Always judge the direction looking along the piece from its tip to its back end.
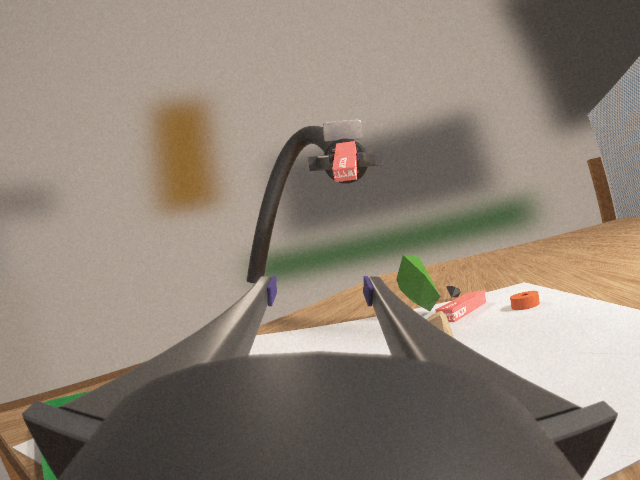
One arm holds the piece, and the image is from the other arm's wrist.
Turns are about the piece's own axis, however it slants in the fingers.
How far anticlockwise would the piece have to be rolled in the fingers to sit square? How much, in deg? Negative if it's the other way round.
-5
